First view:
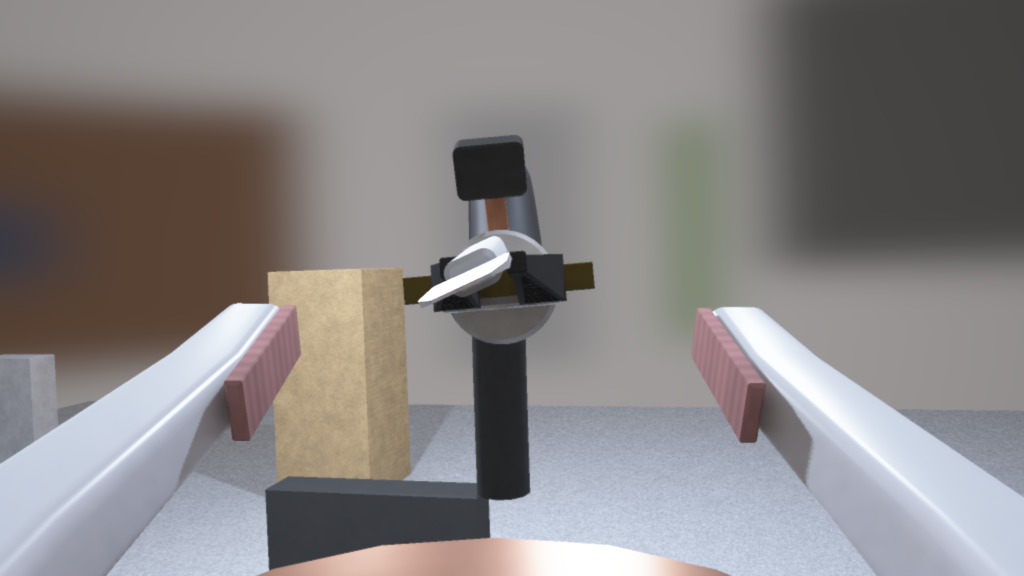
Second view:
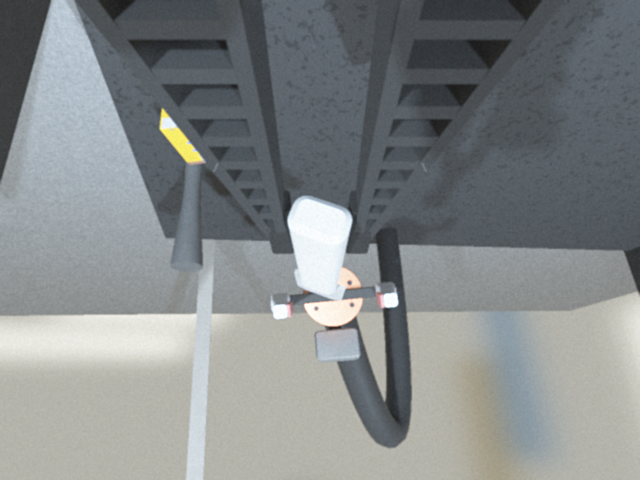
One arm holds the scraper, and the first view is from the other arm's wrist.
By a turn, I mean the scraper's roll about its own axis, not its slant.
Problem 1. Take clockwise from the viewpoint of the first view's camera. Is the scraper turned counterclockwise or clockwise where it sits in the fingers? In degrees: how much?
counterclockwise, 20°
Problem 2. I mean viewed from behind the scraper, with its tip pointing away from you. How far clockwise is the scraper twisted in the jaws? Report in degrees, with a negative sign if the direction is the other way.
20
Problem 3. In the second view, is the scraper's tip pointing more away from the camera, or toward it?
away
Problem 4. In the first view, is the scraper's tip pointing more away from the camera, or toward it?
toward
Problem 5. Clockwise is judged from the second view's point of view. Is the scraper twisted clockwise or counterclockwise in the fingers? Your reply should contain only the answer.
clockwise
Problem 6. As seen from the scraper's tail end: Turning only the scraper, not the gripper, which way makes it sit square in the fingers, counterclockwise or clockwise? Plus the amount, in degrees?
counterclockwise, 20°
